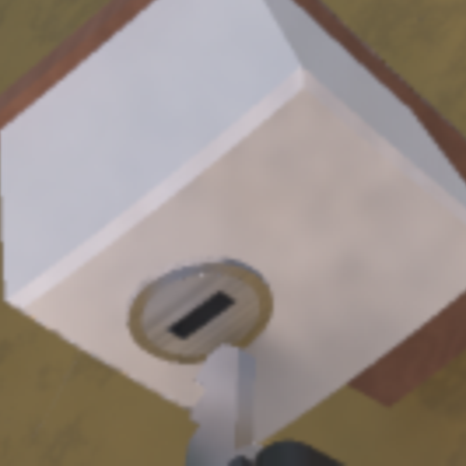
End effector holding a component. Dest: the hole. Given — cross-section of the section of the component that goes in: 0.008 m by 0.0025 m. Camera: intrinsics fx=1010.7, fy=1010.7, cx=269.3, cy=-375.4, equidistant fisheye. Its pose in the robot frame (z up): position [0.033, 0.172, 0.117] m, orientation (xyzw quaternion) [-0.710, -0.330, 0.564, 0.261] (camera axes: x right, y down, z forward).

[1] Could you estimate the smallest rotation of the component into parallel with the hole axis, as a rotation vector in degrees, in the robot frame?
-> [-2, 13, 8]

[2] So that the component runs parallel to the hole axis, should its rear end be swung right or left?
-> right

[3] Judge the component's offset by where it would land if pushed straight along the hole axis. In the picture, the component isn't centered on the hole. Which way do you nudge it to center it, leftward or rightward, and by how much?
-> Leftward, 1.2 mm

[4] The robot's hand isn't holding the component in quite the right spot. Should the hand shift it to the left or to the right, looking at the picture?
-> It should shift it to the left.

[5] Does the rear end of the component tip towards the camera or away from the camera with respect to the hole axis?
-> towards

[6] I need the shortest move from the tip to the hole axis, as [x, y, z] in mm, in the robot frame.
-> [-0.2, 1.7, 5.3]

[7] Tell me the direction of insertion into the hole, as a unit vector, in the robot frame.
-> [-0.99, -0.14, 0.00]

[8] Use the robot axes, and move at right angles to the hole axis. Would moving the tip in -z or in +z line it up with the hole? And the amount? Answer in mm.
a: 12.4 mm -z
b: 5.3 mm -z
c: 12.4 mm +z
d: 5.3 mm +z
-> d

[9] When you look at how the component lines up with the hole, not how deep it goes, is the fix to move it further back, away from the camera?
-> No
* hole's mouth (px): [201, 315]
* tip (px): [224, 354]
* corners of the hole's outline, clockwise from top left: [165, 329], [219, 289], [237, 301], [183, 340]
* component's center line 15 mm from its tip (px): [219, 438]
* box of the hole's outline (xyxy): [165, 289, 237, 340]
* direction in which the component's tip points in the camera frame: [0.00, 0.00, 1.00]
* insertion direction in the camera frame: [-0.25, -0.08, 0.97]
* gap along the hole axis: 2.3 mm
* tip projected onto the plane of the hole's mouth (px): [220, 341]
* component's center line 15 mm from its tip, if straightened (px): [254, 443]
